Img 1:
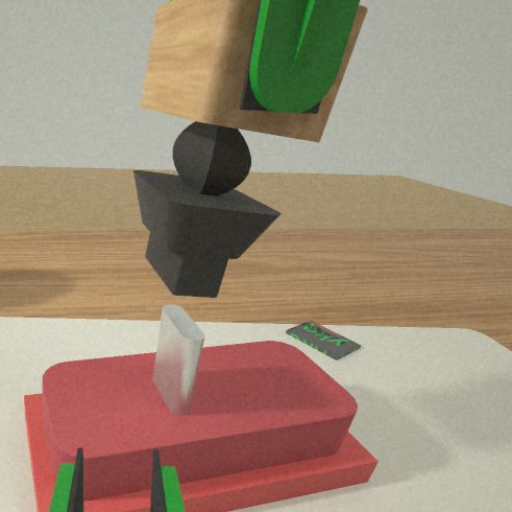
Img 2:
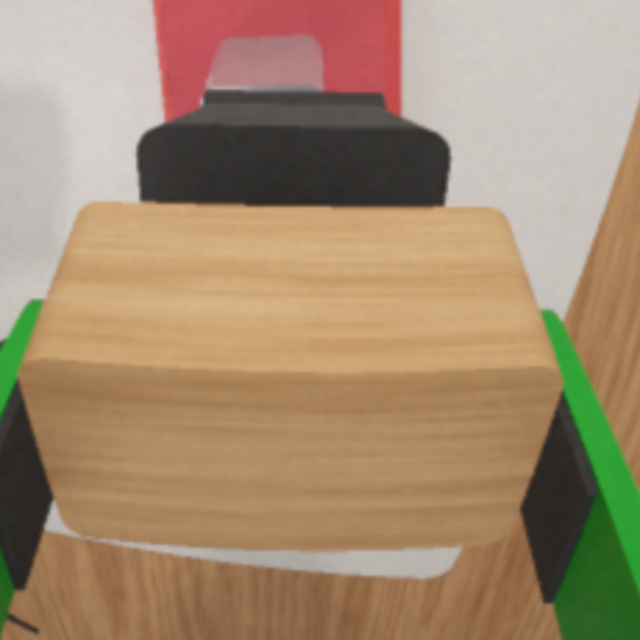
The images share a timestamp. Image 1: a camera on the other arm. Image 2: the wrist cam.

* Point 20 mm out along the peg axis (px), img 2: x=256, y=152
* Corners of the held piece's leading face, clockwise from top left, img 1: x=144, y=256, x=182, y=259, x=218, y=298, x=172, y=295
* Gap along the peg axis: 13 mm

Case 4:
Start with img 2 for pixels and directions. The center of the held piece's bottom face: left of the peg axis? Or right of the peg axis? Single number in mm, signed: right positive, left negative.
+6

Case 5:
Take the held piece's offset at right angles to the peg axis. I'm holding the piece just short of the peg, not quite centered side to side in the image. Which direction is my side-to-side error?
Rightward.

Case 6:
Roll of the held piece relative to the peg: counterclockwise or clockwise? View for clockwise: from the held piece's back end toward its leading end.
Clockwise

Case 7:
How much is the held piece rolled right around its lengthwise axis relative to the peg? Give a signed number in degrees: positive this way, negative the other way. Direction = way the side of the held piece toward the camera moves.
+4

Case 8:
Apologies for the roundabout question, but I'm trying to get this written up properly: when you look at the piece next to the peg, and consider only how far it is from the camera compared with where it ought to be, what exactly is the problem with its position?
It's too close to the camera

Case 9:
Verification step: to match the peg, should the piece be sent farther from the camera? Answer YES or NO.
YES
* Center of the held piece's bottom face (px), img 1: x=178, y=275
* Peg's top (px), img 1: x=182, y=321
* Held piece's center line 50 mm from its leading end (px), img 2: x=290, y=342
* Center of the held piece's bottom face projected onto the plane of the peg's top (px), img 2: x=294, y=98
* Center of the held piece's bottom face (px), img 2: x=293, y=127
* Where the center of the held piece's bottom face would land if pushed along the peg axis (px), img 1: x=172, y=312
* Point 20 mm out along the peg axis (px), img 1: x=192, y=261
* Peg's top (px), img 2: x=262, y=104

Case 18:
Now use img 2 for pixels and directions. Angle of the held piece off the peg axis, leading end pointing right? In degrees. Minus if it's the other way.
-1

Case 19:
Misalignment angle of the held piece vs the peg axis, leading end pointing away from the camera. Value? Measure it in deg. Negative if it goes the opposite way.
-6

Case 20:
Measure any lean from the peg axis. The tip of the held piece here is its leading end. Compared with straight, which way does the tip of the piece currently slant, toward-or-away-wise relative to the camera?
Toward the camera
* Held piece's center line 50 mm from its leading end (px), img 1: x=223, y=97
